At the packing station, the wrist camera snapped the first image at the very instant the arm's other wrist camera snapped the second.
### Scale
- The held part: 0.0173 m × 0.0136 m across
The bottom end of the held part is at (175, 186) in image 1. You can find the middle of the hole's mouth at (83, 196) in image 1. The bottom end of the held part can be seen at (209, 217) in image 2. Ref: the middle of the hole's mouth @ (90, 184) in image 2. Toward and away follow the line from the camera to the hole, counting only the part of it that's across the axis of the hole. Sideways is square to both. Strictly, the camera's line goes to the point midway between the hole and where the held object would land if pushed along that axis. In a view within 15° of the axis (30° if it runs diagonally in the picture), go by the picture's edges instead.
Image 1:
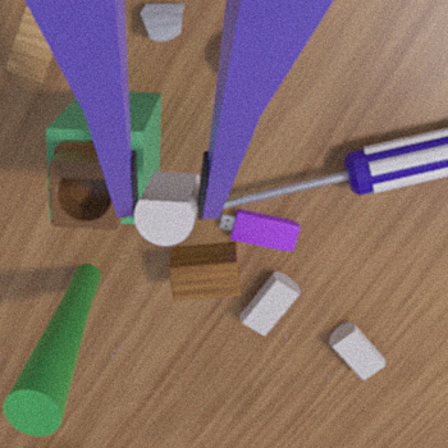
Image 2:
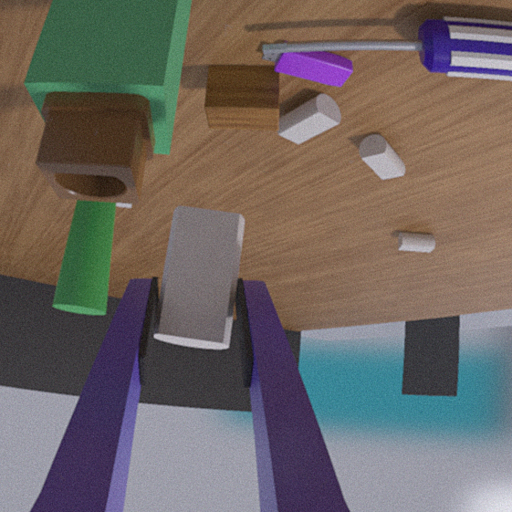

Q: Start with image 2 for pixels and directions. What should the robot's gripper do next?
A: Swing the held part's rear end 3 degrees right and 2 degrees away from the camera, pivoting on its tip. Shift the held part 31.4 mm left and 13.5 mm away from the camera. Then guide it straight in.

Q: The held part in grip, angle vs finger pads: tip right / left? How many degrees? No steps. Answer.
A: Right, 7 degrees
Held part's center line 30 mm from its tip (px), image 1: (164, 217)
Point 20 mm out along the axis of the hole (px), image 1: (71, 217)
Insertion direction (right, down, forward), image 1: [0.08, -0.41, 0.91]
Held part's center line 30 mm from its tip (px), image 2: (190, 340)
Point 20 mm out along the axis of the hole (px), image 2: (77, 254)
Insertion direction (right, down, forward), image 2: [0.11, -0.97, 0.20]
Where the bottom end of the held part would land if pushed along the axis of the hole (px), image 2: (212, 181)
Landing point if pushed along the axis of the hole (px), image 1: (177, 177)

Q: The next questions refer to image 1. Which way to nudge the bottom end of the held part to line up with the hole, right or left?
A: Left

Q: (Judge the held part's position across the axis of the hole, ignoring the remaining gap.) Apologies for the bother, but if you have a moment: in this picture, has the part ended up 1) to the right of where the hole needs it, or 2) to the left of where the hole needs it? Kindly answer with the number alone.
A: 1
